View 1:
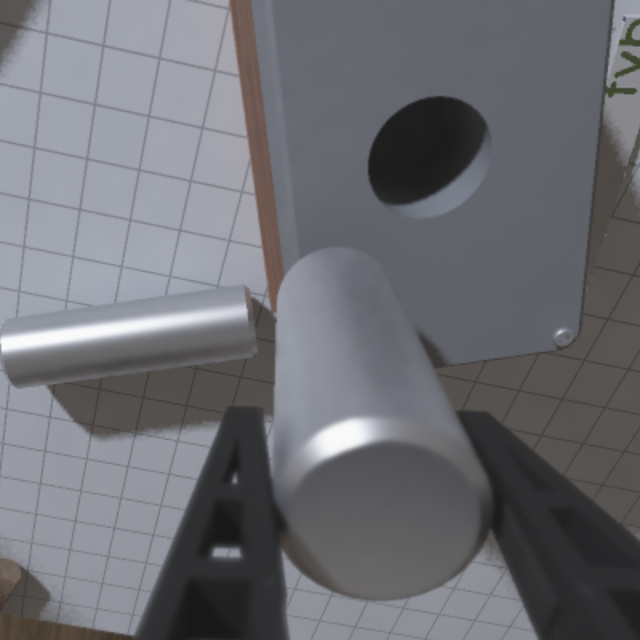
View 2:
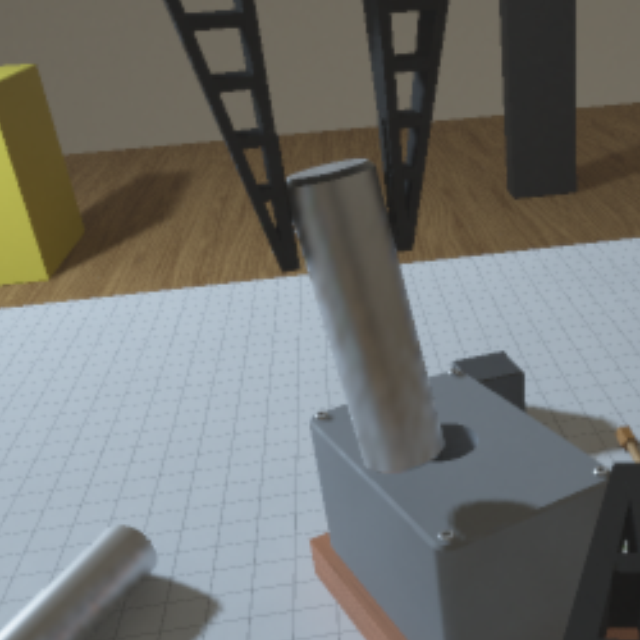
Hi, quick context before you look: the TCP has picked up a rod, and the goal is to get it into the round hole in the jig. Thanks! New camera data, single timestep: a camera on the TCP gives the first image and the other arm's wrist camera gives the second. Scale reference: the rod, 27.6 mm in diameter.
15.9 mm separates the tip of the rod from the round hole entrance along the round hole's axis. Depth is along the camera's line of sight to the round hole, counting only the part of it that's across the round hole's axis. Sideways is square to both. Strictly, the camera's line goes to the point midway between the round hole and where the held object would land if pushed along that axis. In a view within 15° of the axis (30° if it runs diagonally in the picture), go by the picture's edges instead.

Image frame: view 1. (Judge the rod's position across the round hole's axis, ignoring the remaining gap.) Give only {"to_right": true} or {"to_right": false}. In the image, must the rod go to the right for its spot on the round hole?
{"to_right": true}
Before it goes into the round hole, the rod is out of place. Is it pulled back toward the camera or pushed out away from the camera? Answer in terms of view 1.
Pushed out
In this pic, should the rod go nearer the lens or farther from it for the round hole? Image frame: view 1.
Nearer
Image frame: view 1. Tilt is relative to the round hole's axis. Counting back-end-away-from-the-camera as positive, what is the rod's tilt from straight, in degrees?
-10 degrees
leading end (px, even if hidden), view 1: (334, 301)
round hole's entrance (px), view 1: (429, 159)
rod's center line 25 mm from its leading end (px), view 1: (341, 336)
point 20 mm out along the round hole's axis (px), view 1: (453, 184)
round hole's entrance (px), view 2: (440, 441)
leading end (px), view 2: (405, 456)
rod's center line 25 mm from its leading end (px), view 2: (387, 389)
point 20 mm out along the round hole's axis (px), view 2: (436, 395)
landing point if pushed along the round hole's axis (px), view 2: (410, 495)
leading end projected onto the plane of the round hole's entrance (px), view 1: (325, 275)
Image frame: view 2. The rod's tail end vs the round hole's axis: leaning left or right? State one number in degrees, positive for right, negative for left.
-8
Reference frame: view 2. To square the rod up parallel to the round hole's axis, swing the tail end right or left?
right
